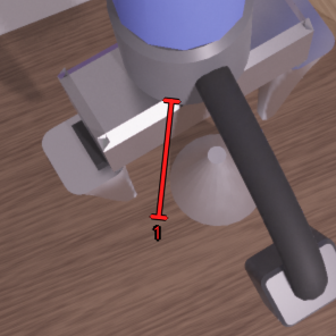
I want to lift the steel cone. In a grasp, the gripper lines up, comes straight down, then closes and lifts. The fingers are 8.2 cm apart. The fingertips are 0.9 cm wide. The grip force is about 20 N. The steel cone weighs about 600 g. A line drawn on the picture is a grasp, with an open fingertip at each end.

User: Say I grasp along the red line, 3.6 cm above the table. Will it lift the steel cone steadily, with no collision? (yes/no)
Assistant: no
